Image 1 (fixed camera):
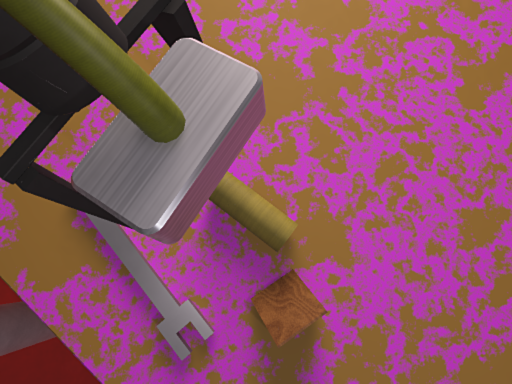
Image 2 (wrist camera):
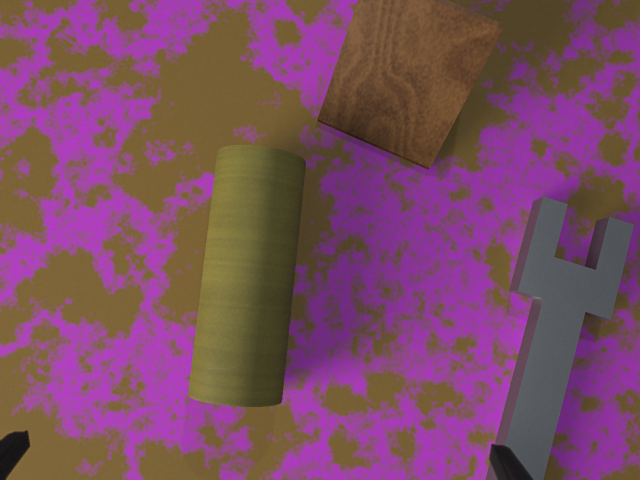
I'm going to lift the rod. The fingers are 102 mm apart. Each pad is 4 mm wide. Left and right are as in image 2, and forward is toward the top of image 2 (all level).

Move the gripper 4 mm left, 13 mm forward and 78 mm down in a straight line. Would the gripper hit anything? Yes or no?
No
